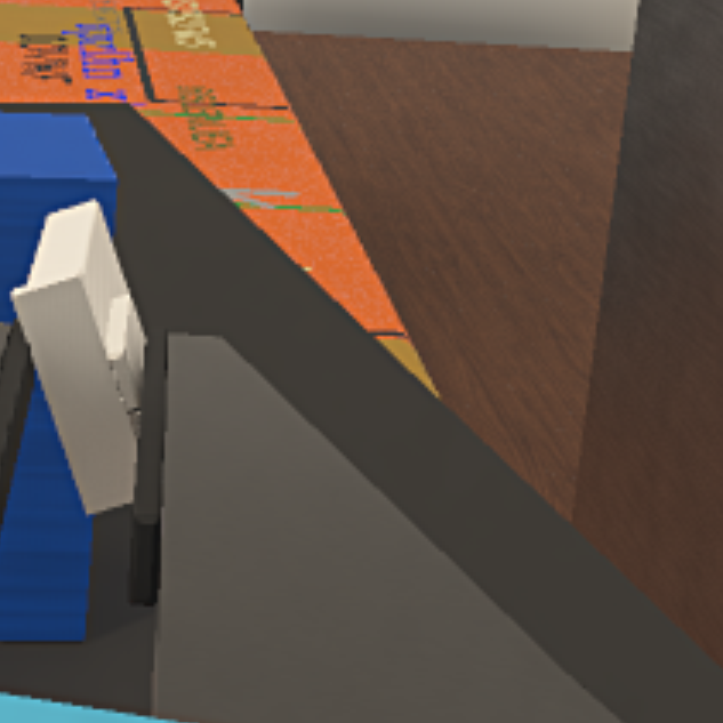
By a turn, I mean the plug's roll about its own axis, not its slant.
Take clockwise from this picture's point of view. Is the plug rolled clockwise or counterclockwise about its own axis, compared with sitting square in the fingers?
counterclockwise
